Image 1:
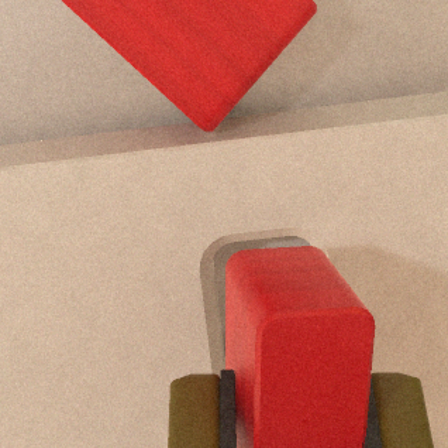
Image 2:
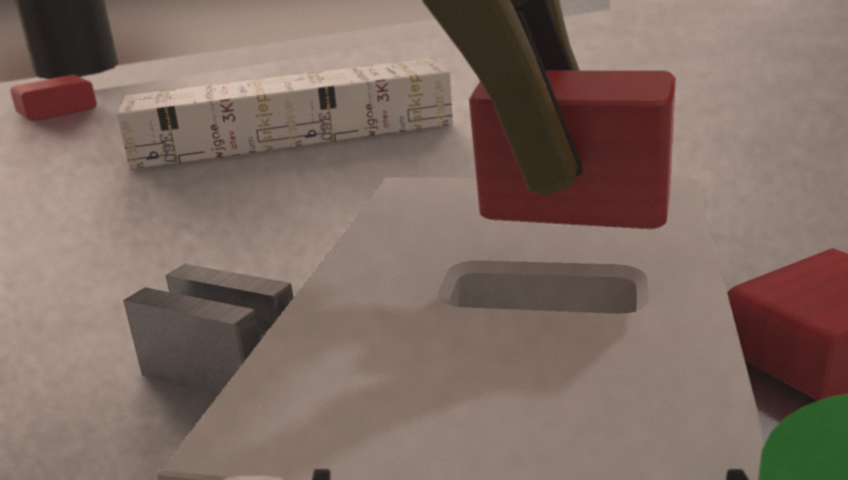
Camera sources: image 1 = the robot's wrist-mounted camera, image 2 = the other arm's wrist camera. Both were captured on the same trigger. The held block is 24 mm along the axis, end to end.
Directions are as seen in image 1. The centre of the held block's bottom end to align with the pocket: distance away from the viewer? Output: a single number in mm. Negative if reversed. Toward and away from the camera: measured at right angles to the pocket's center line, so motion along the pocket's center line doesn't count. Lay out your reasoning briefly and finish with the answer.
Image 1: leading end at (273, 356), pocket at (271, 346)
Image 2: leading end at (573, 206), pocket at (542, 284)
Let g be the gap along the axis, d the offset away from image 1's camera, and s the offset to the right in image 1
s ≈ 0.1 mm
In image 1 it looks 1.6 mm out along the axis: 0.42 g + 0.91 d = 1.6
In image 2 it looks 14.9 mm out along the axis: 0.89 g + 0.02 d - 0.45 s = 14.9
Solving: g = 16.9 mm, d = -6.1 mm
Final answer: 6.1
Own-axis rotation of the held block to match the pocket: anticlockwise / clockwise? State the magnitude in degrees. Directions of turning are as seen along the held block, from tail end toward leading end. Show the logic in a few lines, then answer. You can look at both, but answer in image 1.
Across its leading end, its midline runs from (228, 359) to (317, 353)
Matched to the pocket, that would run from (228, 364) to (317, 349)
So it's rolled about 6° clockwise
Final answer: 6 degrees anticlockwise
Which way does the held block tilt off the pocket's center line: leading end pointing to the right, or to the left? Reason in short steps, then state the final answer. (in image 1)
Leading end at (273, 356)
20 mm back along its center line: (303, 420)
If it were straight, that would be at (281, 421)
The difference has a component of 22.2 px to the right
At about 7.6 px/mm, that's 22.2 / 7.6 = 2.9 mm
Its tail end leans asin(2.9 / 20) = 8° that way, so its leading end points to the left
Final answer: Left
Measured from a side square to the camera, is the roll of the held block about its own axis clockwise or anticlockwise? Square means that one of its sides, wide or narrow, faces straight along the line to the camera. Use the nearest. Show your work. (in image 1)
Across its leading end, its midline runs from (228, 359) to (317, 353)
Square to the camera, that would run from (232, 376) to (314, 336)
So it's rolled about 24° clockwise
Final answer: Clockwise
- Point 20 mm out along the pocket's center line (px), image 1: (278, 401)
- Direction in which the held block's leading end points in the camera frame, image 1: [-0.13, -0.48, 0.86]
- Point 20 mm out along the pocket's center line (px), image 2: (541, 190)
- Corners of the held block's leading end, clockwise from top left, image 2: (496, 185), (667, 192), (662, 230), (480, 219)
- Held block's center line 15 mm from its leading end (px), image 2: (572, 133)
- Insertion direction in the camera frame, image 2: [0.07, 0.91, 0.40]
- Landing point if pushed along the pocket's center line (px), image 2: (573, 285)
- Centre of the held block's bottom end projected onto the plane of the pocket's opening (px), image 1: (267, 313)
